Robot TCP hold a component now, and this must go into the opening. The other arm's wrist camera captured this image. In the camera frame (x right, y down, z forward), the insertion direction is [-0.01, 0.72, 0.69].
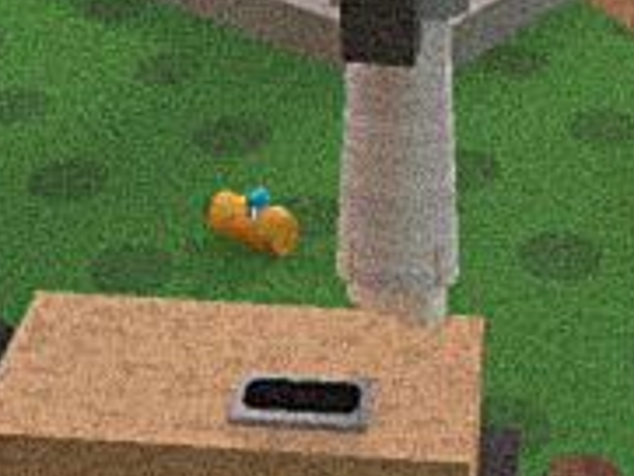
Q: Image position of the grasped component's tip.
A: [396, 309]

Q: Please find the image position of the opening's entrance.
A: [302, 396]

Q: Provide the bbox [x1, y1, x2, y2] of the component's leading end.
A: [347, 291, 446, 328]

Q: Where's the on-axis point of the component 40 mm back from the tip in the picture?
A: [398, 92]

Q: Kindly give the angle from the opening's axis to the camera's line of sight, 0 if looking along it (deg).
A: 50°

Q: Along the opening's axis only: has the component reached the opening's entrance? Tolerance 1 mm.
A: no

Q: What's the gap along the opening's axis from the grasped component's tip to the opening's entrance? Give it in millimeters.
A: 10.4 mm

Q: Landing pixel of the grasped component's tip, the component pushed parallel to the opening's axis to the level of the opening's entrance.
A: [397, 354]

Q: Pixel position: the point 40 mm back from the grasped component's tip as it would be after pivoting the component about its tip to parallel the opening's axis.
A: [393, 111]

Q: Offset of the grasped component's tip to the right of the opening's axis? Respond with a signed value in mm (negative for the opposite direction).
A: 18.1

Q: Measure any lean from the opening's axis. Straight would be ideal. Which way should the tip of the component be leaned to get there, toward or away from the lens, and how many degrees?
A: Away from the lens, 11°

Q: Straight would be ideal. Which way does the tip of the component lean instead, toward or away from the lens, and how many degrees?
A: Toward the lens, 11°

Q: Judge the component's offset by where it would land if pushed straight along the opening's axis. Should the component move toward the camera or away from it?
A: toward

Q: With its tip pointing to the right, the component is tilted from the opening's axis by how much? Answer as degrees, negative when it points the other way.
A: -2

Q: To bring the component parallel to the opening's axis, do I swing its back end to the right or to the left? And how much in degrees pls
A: left, 2°

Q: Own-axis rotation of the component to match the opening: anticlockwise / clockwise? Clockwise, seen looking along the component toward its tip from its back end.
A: anticlockwise

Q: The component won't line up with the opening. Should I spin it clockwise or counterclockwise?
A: Spin it 31° counterclockwise.
